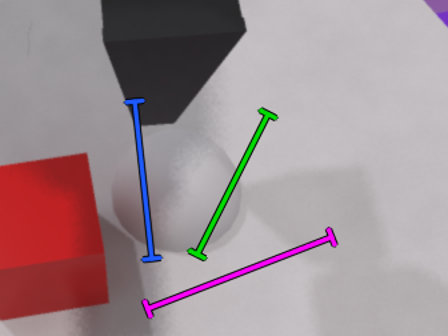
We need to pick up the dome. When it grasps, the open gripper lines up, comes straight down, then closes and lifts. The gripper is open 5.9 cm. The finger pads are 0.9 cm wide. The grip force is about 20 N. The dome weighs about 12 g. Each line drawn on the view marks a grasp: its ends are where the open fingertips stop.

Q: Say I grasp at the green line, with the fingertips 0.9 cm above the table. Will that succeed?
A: No.
